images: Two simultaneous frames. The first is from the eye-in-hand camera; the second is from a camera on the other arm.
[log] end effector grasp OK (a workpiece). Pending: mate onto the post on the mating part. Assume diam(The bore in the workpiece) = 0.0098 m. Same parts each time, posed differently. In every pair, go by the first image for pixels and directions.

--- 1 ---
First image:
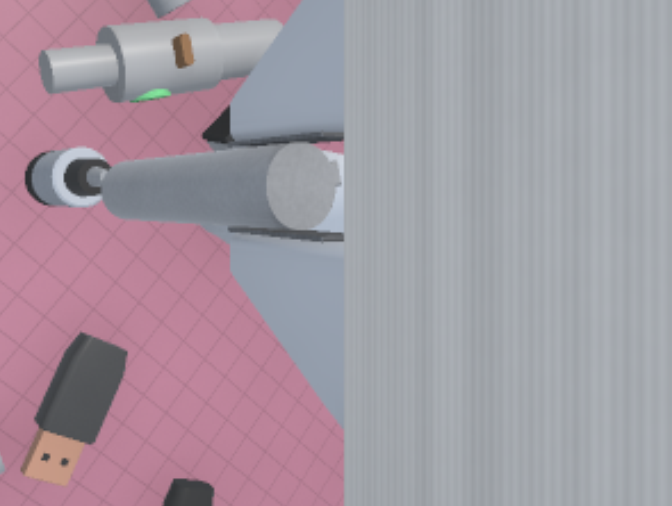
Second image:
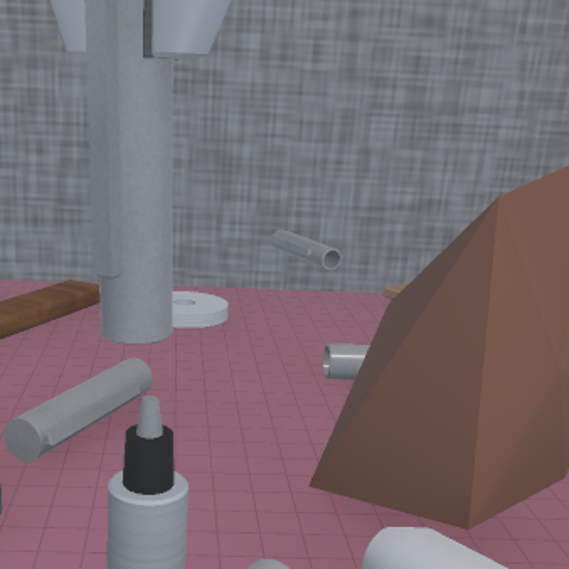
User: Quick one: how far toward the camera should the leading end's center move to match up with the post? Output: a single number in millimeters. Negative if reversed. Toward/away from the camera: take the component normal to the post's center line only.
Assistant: 1
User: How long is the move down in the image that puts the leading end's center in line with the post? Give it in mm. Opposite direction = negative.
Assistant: -3
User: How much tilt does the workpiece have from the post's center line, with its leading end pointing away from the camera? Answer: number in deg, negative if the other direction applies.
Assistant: -3
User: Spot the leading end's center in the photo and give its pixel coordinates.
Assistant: (128, 190)
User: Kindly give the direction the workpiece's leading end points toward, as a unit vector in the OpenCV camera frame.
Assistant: [-0.56, 0.01, 0.83]
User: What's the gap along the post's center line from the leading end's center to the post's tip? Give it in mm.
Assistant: 11 mm

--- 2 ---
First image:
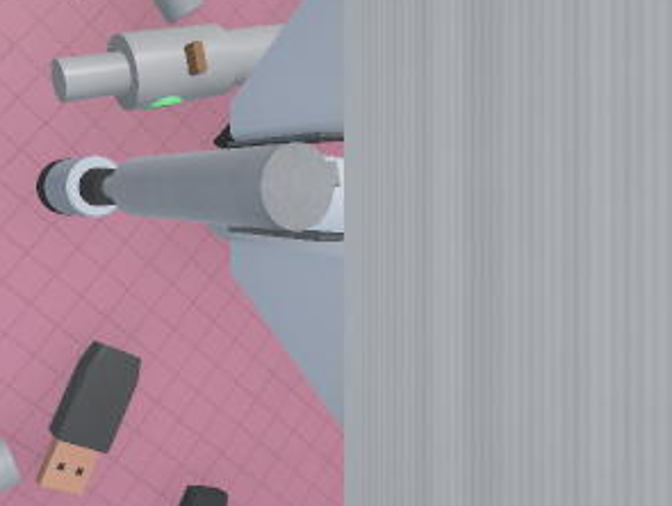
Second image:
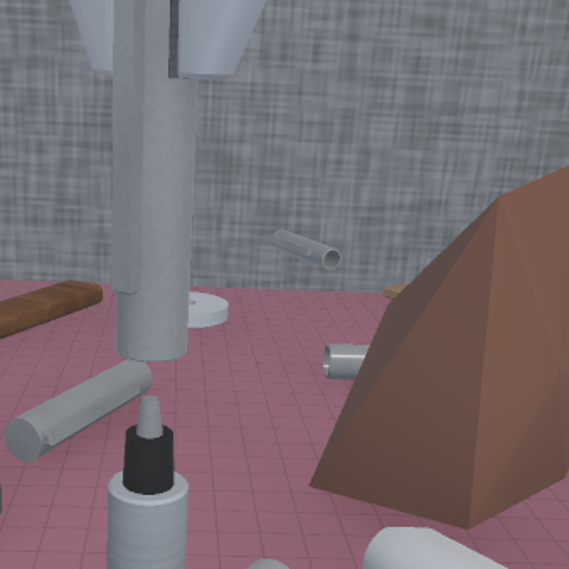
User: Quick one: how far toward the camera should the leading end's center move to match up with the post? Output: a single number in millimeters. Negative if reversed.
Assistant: 0
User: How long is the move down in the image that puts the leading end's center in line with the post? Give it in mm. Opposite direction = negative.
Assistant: 0
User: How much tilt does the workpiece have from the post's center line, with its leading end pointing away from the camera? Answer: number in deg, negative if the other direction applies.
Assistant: 0
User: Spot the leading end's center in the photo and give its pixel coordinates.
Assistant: (137, 186)
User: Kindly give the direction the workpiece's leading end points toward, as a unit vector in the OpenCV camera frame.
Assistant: [-0.53, 0.00, 0.85]
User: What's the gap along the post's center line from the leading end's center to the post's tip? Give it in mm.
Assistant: 8 mm

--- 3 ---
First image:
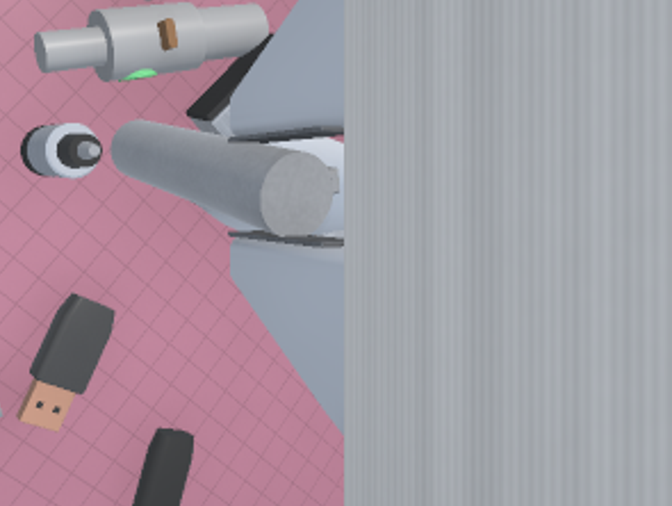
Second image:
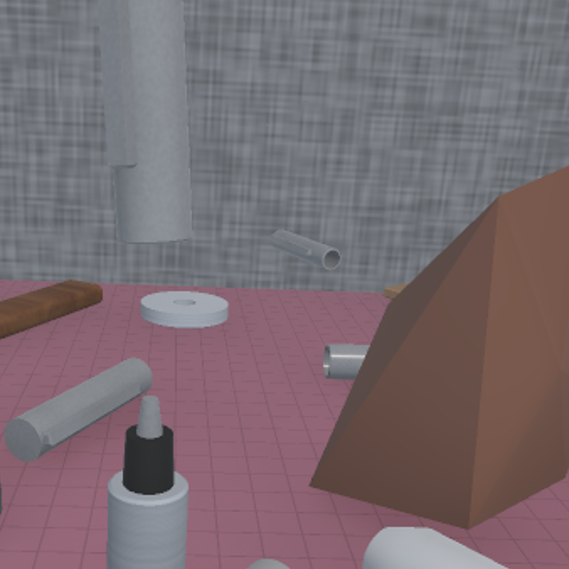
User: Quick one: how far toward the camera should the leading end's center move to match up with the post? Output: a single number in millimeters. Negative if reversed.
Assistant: 0
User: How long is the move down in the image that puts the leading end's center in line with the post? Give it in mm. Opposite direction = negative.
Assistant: 0
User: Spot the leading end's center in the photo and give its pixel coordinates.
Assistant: (138, 148)
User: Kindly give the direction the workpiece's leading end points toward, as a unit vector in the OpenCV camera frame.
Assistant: [-0.52, -0.16, 0.84]
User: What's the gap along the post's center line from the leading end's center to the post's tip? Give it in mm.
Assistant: 27 mm
